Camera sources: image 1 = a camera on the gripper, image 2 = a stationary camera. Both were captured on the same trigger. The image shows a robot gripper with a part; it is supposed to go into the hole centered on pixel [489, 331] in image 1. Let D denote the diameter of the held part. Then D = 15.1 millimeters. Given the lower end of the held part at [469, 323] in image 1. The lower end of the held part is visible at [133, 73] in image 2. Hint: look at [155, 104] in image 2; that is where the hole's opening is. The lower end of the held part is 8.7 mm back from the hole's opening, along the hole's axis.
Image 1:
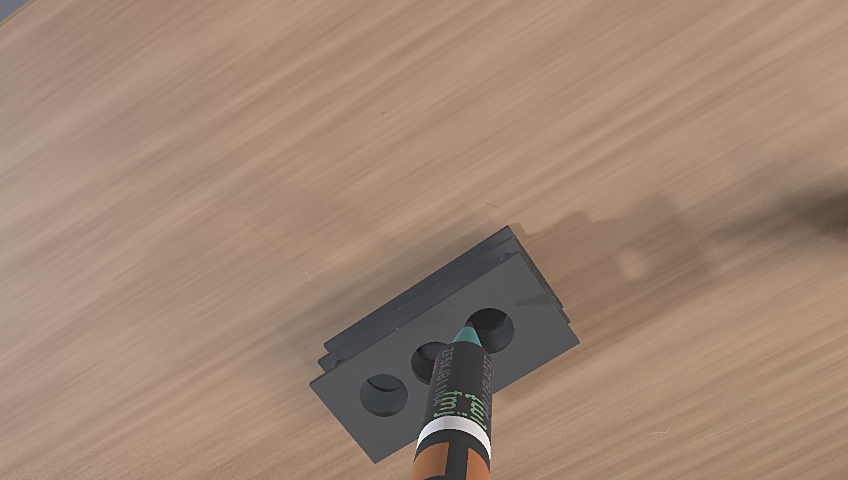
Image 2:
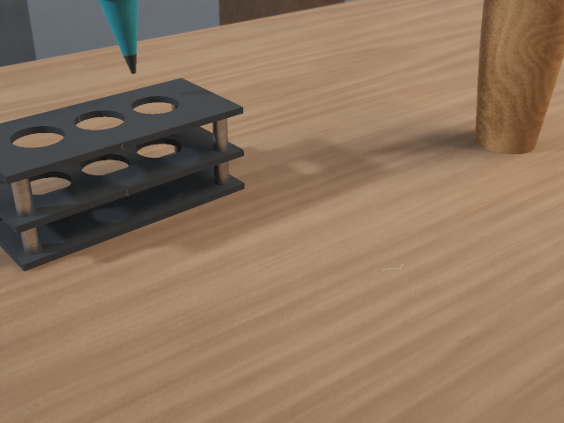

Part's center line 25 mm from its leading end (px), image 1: [464, 364]
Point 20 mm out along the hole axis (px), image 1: [494, 362]
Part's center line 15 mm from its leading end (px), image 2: [124, 27]
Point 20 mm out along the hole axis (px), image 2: [150, 44]
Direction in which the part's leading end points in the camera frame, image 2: [0.09, 0.86, 0.51]
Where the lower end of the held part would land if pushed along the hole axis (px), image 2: [135, 98]
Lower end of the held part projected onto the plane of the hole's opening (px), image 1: [467, 311]

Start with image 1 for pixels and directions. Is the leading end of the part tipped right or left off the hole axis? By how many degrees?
6 degrees right

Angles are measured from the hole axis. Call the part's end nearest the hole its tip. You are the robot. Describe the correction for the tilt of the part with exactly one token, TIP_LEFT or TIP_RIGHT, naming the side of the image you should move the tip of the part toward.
TIP_LEFT

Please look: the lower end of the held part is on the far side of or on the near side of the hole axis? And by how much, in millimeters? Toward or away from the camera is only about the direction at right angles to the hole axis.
7.4 mm to the near side

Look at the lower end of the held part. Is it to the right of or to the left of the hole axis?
Left
